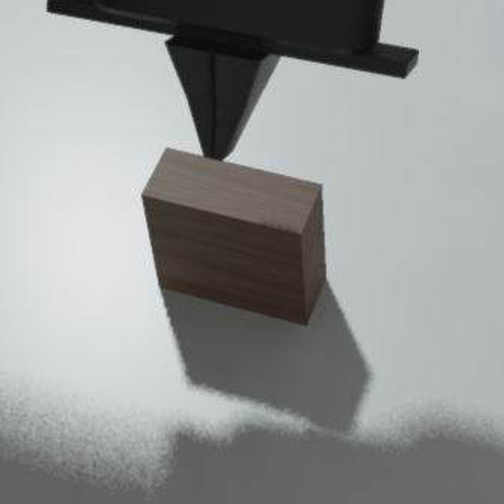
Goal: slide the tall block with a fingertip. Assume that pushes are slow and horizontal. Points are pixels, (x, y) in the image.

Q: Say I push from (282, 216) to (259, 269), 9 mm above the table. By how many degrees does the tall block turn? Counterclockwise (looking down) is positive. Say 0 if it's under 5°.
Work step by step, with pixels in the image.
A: In the image, it goes mostly down.
The center of mass is at (237, 237). Projected to the push's height, it's at (241, 269).
The push's line passes right of the center of mass.
Pushing down, right of the center of mass, turns it clockwise.
Answer: -18
